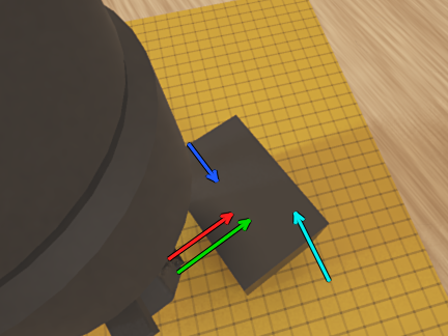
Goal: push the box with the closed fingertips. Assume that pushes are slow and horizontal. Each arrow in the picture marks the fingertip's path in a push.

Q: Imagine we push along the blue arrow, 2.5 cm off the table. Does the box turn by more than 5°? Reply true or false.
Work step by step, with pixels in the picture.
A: The push goes from (189, 144) to (216, 180).
In the picture, it goes mostly down.
The center of mass is at (242, 212).
The push's line passes through the center of mass.
Pushing down, through the center of mass, slides it with almost no turn.
Answer: false
